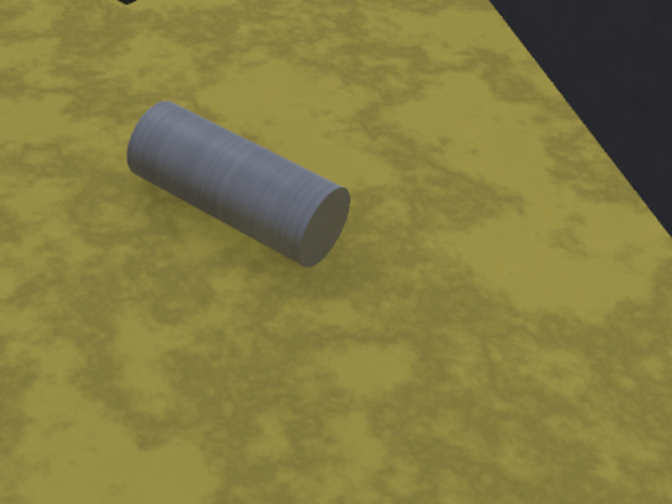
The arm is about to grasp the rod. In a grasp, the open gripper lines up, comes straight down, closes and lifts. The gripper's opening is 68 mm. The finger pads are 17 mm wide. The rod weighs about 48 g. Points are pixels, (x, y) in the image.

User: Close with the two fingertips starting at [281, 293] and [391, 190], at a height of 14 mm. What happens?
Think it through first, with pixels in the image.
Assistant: Way in: clear.
The fingers overlap it by 16 mm from their tips.
Width at the pads: 29 mm
Once gripped, the pads press on it head-on.
Weight: about 48 g
Center of mass: [235, 181], 38 mm horizontally from the middle of where it's gripped
The pads can hold that.
Answer: It's held firmly, and lifts cleanly.
